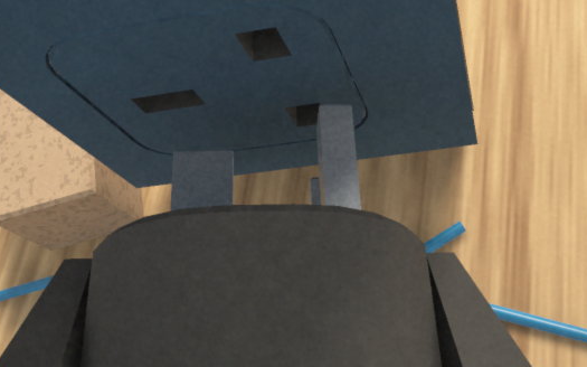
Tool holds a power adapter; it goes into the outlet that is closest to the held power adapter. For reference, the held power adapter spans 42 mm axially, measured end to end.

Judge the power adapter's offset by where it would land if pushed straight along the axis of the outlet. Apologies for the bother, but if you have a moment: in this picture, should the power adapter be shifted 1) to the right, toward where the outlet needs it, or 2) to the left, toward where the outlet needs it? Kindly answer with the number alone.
2

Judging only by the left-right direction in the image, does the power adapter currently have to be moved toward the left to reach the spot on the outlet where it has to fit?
Yes

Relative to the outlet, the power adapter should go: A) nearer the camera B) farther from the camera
A

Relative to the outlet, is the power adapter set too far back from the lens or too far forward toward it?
Too far back from the lens, 5.9 mm.

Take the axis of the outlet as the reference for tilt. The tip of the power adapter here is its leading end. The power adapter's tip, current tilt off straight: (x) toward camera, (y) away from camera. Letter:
y

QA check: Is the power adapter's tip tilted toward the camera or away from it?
The tip is tilted 4.2° away from the camera.

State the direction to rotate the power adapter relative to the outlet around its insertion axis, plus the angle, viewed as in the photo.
counterclockwise, 16.8°

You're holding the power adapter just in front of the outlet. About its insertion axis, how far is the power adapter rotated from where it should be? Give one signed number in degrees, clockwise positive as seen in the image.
+16.8°

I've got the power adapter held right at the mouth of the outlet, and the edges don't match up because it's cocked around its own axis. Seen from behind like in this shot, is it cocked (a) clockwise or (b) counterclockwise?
a
